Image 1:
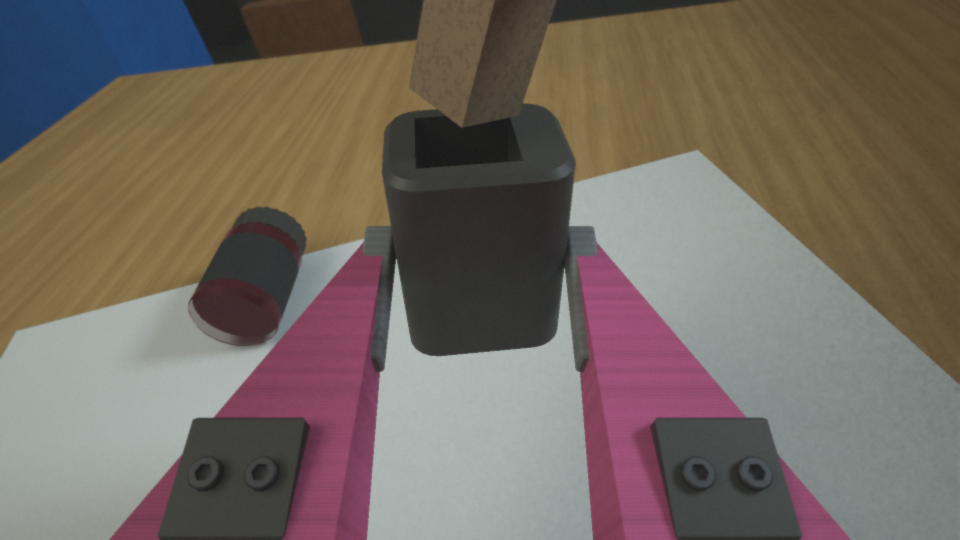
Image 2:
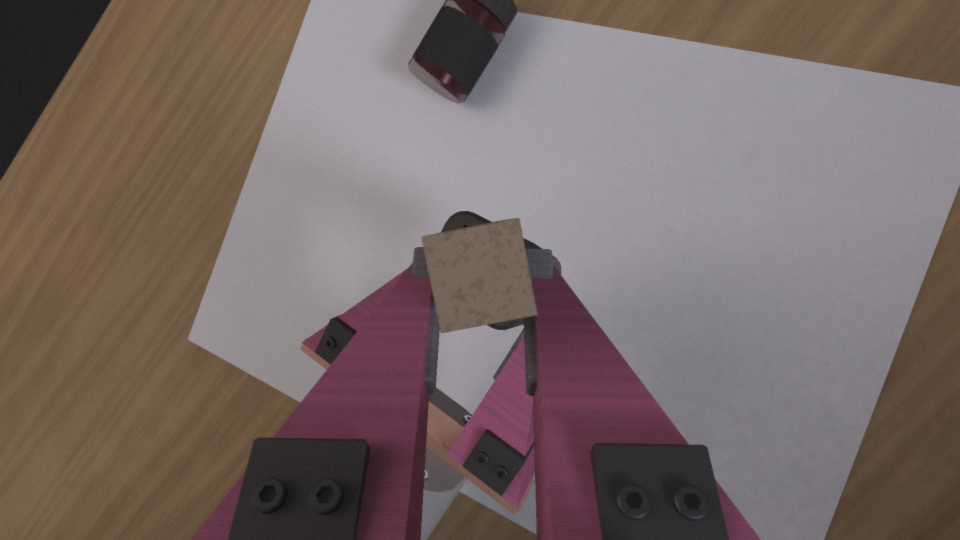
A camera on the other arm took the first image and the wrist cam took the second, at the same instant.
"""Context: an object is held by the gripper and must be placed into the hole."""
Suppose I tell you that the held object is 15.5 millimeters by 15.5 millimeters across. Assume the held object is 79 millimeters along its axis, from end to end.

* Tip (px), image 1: x=464, y=102
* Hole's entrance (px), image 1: x=465, y=138
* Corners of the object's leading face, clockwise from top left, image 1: x=408, y=87, x=466, y=80, x=518, y=116, x=461, y=128
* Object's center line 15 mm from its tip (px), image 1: x=484, y=23
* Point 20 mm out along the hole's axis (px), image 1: x=460, y=30
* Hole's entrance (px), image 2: x=476, y=265
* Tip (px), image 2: x=481, y=250
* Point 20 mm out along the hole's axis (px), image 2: x=458, y=261
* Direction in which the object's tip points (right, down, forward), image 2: [0.01, -0.09, 1.00]
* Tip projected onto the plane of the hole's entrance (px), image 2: x=485, y=251
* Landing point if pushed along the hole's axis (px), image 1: x=465, y=125
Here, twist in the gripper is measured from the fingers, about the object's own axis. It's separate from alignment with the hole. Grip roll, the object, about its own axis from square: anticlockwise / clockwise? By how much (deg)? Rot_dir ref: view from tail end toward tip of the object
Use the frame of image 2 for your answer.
Anticlockwise, 12°
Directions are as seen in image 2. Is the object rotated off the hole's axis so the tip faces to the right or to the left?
Left
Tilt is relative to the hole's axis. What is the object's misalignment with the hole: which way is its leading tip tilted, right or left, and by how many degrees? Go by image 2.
Left, 14 degrees
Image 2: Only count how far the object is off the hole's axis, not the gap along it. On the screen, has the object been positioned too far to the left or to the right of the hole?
It has been positioned too far to the right.
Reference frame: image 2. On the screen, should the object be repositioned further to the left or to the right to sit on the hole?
It should be repositioned further to the left.
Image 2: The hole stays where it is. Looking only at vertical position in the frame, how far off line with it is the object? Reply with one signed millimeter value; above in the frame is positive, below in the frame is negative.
+4 mm
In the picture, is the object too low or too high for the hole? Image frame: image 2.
It's too high in the picture.
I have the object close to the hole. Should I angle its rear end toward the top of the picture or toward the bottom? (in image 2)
Top
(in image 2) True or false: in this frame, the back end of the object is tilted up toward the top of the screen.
False
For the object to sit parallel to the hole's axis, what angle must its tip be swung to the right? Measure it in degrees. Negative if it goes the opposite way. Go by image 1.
16
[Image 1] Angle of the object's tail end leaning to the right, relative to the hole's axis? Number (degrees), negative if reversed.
16
